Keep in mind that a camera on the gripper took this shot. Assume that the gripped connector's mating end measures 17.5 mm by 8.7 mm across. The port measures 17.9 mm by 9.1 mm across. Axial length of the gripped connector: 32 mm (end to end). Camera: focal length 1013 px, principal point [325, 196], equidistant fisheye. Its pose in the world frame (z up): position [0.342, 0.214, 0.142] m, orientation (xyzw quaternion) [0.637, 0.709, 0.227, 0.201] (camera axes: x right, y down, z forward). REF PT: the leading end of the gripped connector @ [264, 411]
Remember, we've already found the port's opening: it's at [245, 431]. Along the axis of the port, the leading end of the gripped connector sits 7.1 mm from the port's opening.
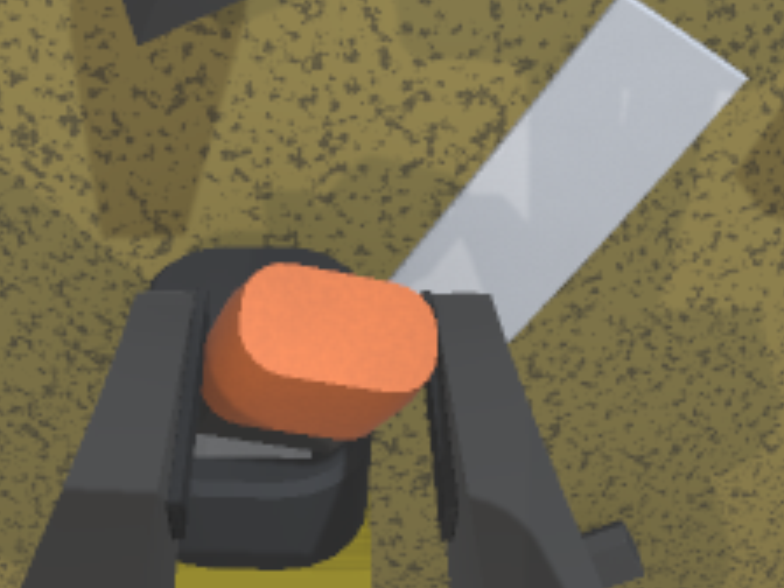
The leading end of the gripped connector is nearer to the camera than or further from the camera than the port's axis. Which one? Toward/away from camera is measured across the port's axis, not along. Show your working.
Tip at [264, 411], port at [245, 431]
Gap along the axis ≈ 7.1 mm
Pushed straight in, it lands at [266, 447]
Its miss has a component of 17.2 px nearer to the camera
Scale that way ≈ 5.59 px/mm
Offset = 17.2 / 5.59 = 3.1 mm
Final answer: nearer
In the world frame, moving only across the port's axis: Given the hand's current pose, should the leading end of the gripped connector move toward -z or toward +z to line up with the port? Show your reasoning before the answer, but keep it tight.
Move to the right ≈ -2.6 mm, along [-0.10, 0.99, -0.08]
Move further from the camera ≈ 3.1 mm, along [0.01, -0.08, -1.00]
z: -2.6 × -0.08 + 3.1 × -1.0 = -2.9 mm
Final answer: -z
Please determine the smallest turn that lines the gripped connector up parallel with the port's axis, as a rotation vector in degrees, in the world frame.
[2, -26, 17]
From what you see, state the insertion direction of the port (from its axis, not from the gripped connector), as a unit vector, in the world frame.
[1.00, 0.10, 0.00]
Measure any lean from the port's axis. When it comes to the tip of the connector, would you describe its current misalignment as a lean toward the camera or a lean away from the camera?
Away
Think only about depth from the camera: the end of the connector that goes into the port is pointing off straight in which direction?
Away from the camera
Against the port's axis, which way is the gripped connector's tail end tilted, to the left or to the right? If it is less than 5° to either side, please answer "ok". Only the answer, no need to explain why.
right
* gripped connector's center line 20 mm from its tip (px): [308, 364]
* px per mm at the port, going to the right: 7.4
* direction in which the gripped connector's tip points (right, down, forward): [-0.29, 0.45, 0.84]
